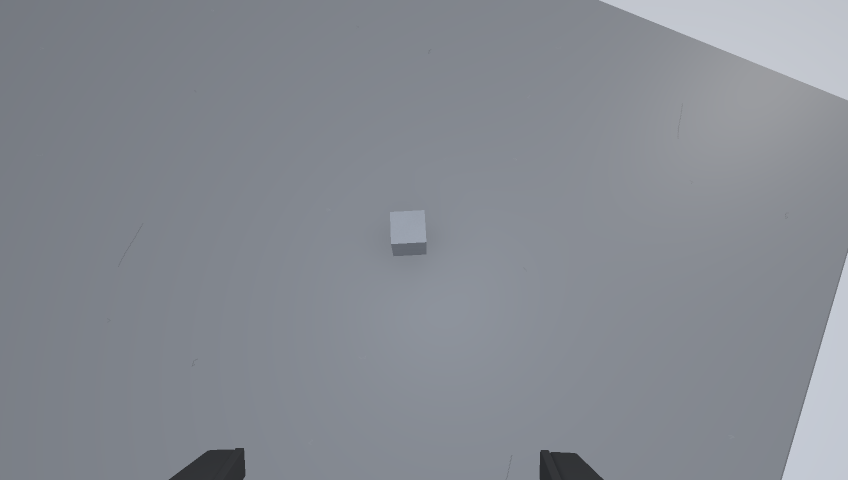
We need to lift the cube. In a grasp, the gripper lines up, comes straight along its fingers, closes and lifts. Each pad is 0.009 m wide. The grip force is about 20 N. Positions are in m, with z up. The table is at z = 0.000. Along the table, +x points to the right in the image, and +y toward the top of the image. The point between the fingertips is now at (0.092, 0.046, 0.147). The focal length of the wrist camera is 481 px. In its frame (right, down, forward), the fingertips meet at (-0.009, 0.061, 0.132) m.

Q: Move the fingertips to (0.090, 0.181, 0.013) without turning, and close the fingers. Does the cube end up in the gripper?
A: Yes
